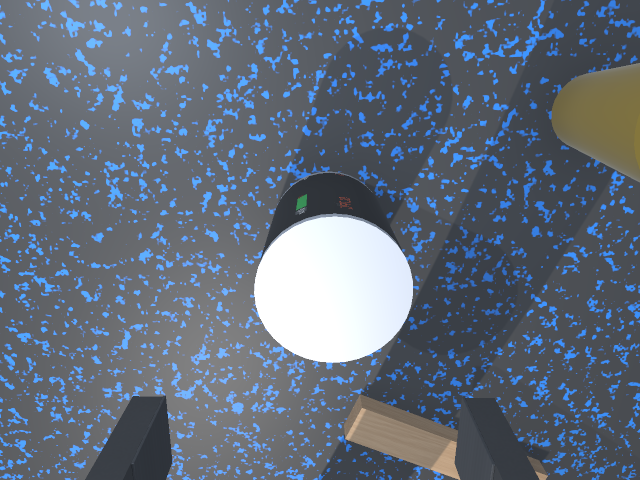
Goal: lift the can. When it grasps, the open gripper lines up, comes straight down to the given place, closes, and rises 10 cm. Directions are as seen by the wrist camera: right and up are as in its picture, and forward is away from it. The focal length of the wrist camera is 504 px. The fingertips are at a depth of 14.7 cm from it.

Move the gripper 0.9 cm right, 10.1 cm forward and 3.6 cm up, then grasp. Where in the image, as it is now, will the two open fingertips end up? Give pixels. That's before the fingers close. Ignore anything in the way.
(249, 279) and (419, 280)

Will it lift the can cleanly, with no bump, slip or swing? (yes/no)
yes

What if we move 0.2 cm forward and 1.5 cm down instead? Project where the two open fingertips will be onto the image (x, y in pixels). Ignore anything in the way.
(171, 476) and (456, 477)

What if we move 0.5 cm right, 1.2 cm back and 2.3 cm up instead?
(176, 358) and (490, 360)

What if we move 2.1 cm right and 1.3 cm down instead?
(240, 474) and (528, 475)

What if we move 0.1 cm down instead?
(169, 432) and (457, 434)
